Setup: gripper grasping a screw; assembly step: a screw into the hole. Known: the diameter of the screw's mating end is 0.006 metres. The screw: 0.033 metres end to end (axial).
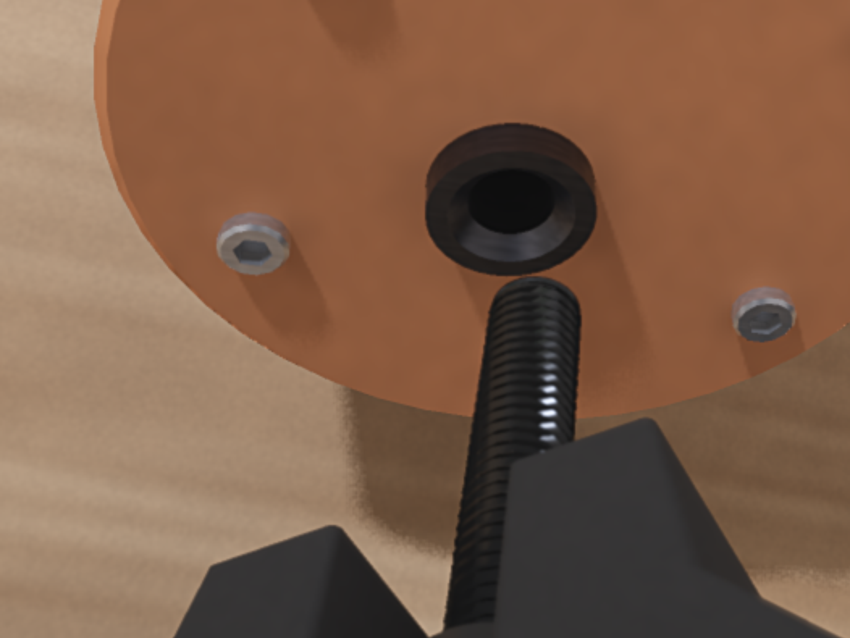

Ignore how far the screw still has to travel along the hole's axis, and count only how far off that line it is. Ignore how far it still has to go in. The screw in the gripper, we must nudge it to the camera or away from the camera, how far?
Away from the camera, 2 mm.

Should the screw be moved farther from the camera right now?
Yes

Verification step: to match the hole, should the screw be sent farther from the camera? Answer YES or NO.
YES

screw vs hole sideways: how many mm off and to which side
1 mm, right

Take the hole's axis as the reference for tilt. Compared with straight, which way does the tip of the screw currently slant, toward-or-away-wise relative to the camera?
Away from the camera

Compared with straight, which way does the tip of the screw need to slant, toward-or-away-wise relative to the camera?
Toward the camera

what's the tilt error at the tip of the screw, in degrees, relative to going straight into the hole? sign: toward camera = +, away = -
-8°

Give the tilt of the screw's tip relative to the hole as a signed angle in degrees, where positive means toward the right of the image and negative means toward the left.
+5°
